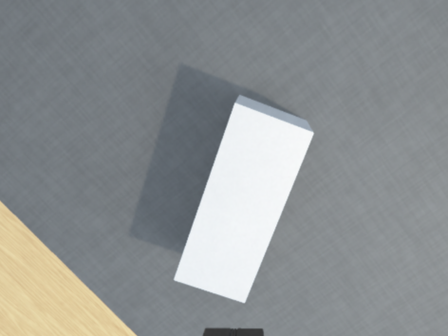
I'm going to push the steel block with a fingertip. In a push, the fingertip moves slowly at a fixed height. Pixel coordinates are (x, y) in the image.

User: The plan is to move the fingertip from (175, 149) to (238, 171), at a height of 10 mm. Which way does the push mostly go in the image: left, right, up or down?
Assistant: right

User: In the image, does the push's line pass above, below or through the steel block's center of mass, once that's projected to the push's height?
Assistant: Above it

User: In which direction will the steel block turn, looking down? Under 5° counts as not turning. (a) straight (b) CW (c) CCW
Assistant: b
